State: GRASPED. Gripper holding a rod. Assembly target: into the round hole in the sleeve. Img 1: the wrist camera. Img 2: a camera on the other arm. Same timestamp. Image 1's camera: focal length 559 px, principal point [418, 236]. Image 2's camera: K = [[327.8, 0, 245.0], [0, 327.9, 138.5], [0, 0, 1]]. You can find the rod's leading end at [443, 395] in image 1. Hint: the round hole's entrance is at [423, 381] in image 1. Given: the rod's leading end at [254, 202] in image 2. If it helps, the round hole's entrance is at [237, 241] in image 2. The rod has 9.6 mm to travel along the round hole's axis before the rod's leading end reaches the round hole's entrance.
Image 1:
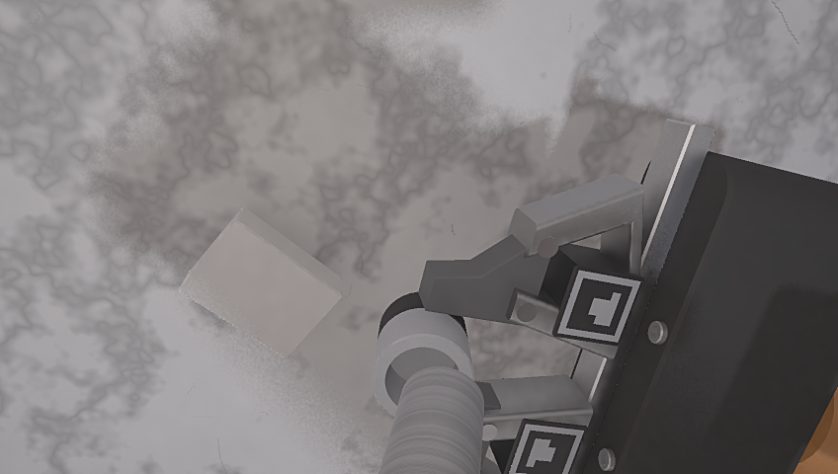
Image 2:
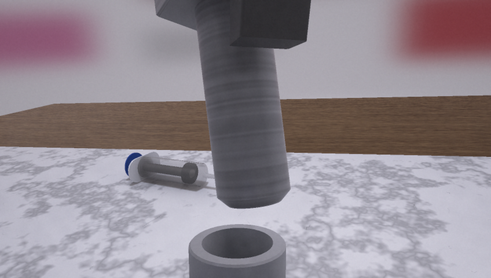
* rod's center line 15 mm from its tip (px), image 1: [433, 453]
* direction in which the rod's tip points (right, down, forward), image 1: [0.15, -0.36, 0.92]
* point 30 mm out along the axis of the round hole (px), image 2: [236, 101]
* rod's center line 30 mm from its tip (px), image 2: [237, 56]
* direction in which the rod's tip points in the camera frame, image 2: [0.12, 0.99, 0.00]
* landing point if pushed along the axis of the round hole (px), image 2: [255, 247]
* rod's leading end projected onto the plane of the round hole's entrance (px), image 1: [441, 368]

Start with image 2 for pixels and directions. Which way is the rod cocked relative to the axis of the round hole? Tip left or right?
right

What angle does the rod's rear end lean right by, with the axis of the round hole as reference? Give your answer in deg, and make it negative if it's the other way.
-6.6

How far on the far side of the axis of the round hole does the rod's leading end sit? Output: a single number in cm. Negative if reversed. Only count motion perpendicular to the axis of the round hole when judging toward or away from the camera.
-0.29

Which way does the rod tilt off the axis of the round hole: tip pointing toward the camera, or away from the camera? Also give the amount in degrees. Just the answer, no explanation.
toward, 7.0°

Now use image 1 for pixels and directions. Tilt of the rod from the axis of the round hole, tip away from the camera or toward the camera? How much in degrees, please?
toward, 4.4°
